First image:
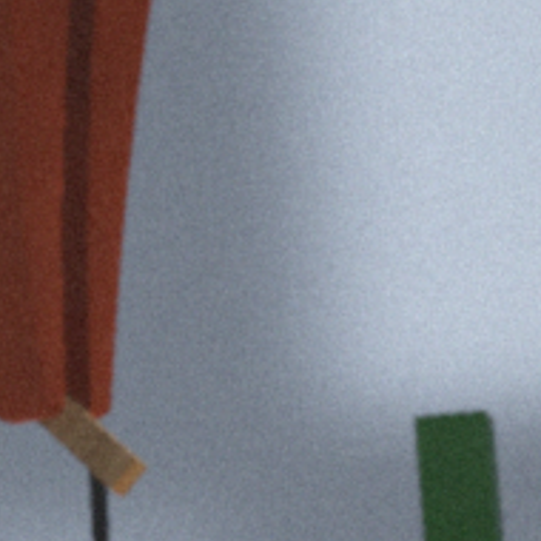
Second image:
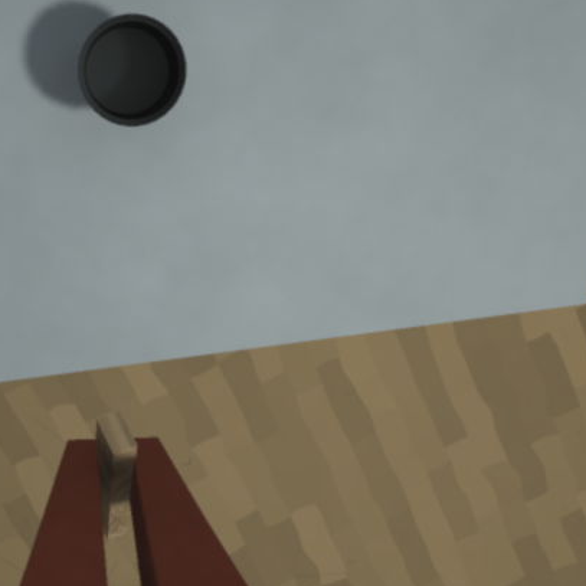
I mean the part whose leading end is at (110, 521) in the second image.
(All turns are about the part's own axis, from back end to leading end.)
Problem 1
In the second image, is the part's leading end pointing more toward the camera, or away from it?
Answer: Away
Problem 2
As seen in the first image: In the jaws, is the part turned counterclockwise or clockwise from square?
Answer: Clockwise
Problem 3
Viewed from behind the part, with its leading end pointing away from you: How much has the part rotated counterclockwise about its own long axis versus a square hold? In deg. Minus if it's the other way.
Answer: 22
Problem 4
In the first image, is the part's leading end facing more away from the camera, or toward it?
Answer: Toward
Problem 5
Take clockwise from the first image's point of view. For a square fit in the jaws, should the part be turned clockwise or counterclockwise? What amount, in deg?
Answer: Counterclockwise, 22°
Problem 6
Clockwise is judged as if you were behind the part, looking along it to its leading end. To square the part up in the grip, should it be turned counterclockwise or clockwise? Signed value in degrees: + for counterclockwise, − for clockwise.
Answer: -22
